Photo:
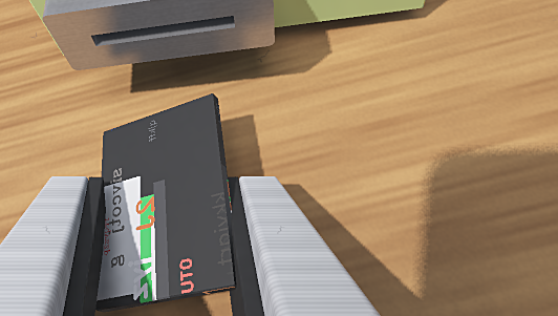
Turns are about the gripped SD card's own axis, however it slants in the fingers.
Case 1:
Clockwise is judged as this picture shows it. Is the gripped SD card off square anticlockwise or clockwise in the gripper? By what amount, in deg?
32° anticlockwise
